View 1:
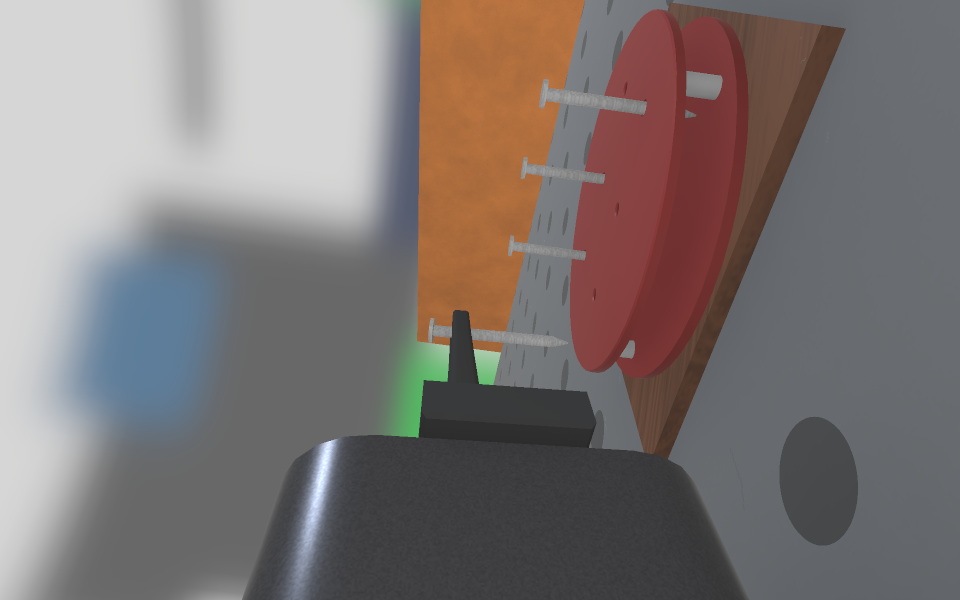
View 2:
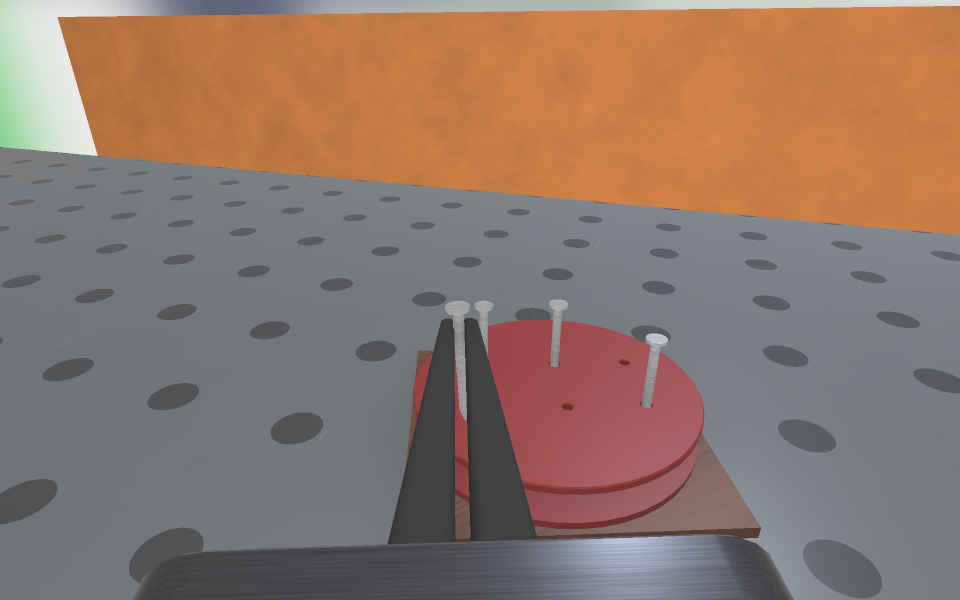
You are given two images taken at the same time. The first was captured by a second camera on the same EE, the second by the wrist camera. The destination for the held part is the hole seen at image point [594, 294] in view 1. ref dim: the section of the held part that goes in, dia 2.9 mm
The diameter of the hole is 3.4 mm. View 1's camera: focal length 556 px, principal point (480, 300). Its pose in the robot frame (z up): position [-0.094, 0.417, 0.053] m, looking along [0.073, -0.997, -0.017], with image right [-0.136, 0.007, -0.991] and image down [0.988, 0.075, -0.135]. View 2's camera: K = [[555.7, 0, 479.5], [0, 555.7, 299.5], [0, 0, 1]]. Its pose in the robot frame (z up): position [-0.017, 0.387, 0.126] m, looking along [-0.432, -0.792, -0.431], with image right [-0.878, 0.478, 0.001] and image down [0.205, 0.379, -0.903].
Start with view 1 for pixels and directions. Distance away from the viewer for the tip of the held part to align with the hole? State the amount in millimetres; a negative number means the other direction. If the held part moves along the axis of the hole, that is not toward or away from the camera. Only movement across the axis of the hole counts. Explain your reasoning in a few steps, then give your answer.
View 1: tip at (568, 343), hole at (594, 294)
View 2: tip at (465, 420), hole at (487, 408)
Let g be the gap along the axis, d the offset away from view 1's camera, and s the offset downward in view 1
s ≈ 14.0 mm
In view 1 it looks 4.9 mm out along the axis: 0.98 g + 0.21 d - 0.01 s = 4.9
In view 2 it looks -6.4 mm across the axis (right is positive): -0.56 d - 0.83 s = -6.4
Solving: g = 7.1 mm, d = -9.3 mm
Final answer: +9.3

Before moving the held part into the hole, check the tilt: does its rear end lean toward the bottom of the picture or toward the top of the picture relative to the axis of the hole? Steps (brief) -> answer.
Tip at (568, 343)
30 mm back along its center line: (455, 332)
If it were straight, that would be at (455, 327)
The difference has a component of 4.8 px toward the bottom of the picture
At about 3.78 px/mm, that's 4.8 / 3.78 = 1.3 mm
Its rear end leans asin(1.3 / 30) = 2° that way, so its tip points toward the top of the picture
Final answer: Down
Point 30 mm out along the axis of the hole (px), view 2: (488, 325)
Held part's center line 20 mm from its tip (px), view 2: (461, 361)
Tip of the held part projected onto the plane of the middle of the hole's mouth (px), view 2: (465, 440)
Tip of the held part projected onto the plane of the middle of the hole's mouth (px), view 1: (594, 346)

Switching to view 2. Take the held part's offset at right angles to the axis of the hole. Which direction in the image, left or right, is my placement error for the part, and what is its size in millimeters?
Left, 6.7 mm

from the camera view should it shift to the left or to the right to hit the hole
to the right
